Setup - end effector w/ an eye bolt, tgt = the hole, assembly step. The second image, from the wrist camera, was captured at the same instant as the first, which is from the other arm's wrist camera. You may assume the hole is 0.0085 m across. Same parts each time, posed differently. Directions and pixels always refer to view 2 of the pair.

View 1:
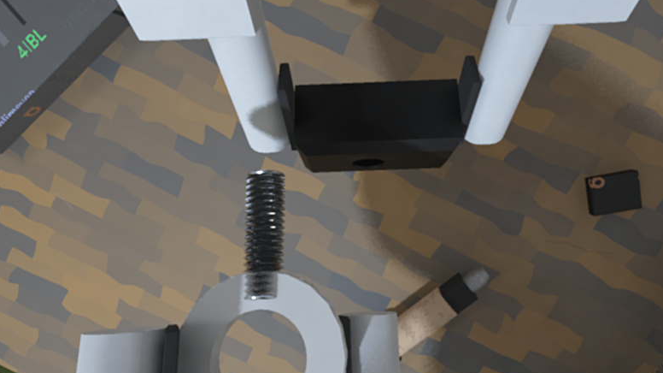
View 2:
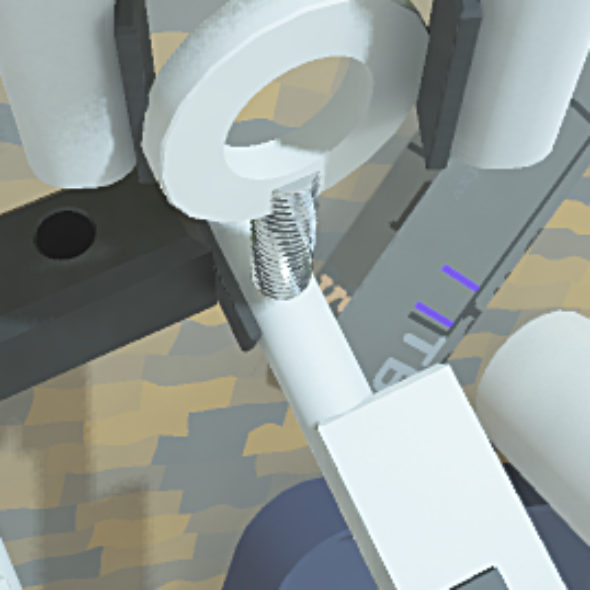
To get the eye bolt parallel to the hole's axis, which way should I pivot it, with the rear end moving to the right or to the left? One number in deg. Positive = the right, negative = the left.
0
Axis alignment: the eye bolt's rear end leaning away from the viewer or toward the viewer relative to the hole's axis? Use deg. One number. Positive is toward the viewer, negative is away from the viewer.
1
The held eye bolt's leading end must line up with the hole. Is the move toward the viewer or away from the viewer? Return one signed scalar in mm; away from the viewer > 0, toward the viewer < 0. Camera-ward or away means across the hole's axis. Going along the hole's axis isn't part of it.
18.2
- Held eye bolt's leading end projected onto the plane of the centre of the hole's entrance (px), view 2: [280, 310]

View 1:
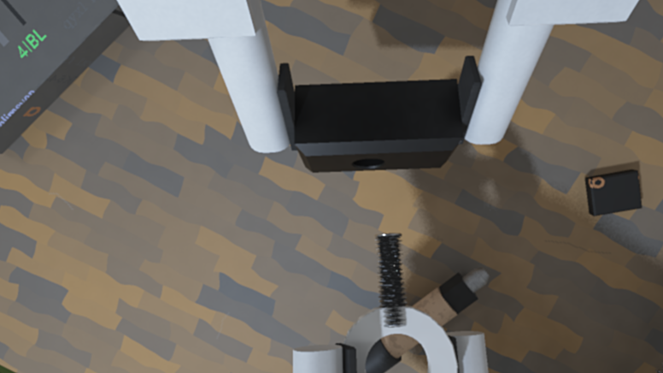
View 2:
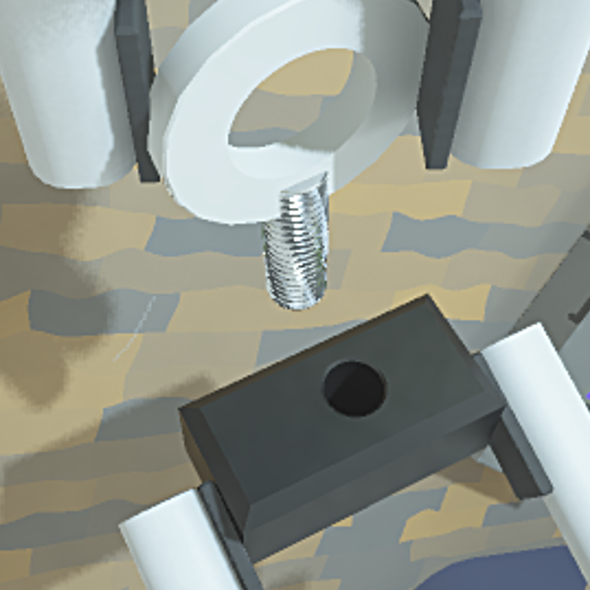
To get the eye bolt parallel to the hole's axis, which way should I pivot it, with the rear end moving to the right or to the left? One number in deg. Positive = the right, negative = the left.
2
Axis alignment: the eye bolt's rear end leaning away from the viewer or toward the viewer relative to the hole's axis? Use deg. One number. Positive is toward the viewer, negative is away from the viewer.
-2
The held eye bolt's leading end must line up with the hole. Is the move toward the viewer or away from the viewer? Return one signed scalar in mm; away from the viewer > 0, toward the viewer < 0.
-4.7
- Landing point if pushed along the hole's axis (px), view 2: [293, 350]

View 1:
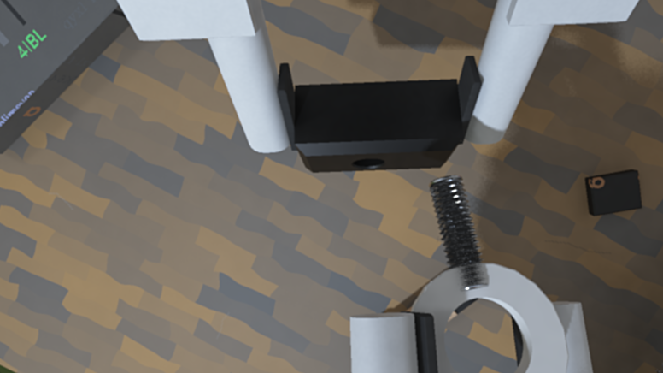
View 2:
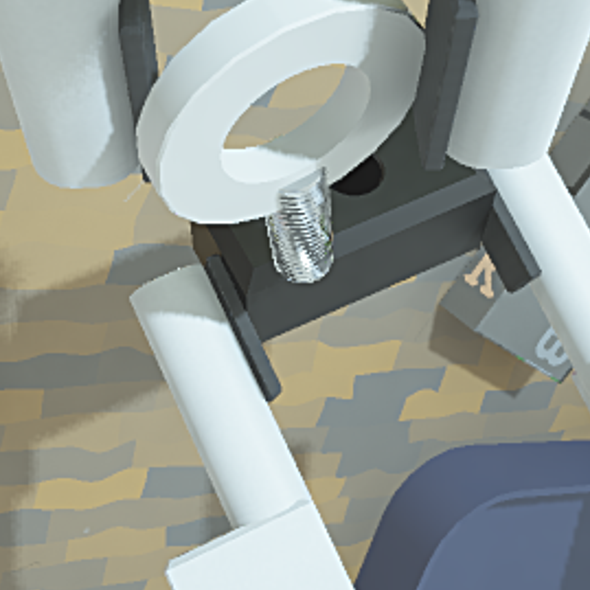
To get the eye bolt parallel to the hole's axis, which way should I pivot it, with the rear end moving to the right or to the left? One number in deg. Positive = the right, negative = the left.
4
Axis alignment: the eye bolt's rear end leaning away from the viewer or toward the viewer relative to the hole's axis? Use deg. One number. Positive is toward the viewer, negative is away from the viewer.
7
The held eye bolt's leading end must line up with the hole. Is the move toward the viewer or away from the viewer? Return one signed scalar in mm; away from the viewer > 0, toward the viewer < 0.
21.9
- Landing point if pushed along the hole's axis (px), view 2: [301, 293]

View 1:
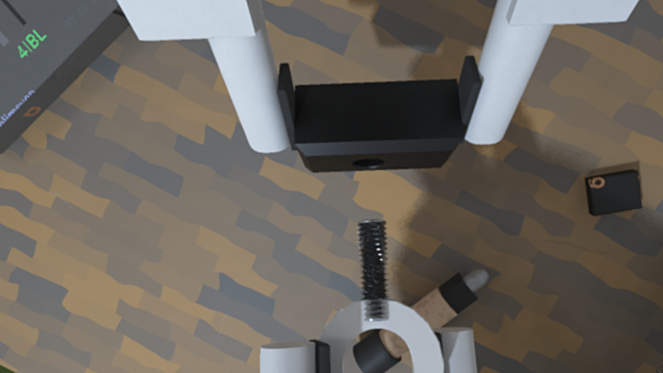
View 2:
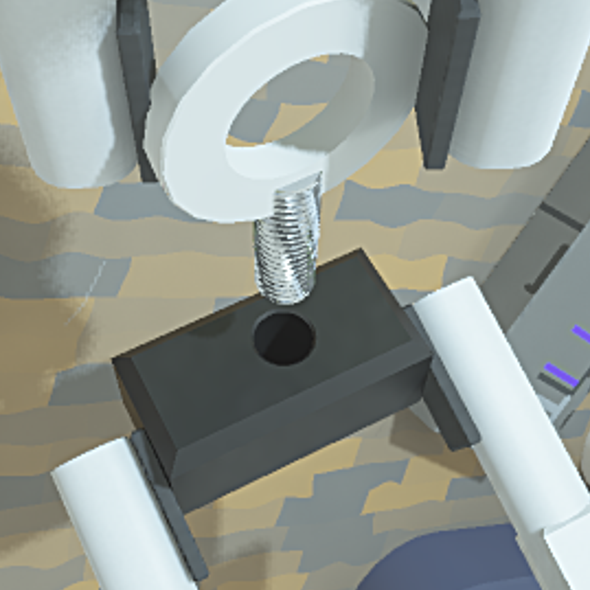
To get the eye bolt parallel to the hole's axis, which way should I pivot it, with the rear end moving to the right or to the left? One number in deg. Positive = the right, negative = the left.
0
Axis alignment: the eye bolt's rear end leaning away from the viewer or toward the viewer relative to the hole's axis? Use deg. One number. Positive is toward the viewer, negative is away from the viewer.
0
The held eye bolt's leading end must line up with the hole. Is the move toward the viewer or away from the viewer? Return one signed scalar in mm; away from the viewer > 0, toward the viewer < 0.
0.0
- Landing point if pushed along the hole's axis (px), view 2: [283, 336]
